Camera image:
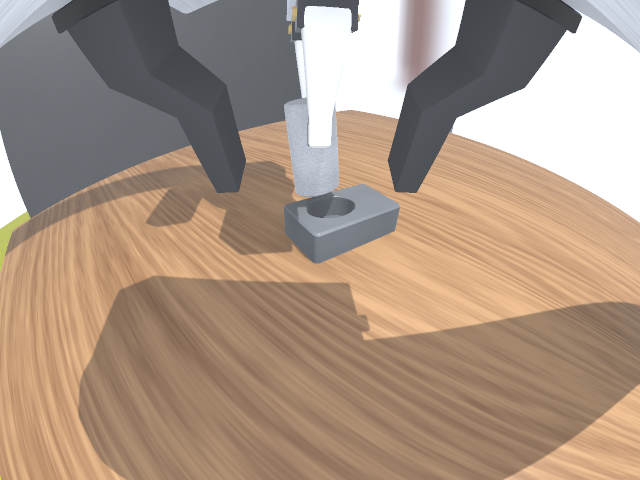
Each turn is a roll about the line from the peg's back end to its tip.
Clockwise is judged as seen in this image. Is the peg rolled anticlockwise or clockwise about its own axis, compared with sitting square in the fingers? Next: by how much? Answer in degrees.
21° anticlockwise
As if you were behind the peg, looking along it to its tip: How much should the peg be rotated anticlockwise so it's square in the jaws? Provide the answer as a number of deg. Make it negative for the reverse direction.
-21
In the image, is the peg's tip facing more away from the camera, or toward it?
Away
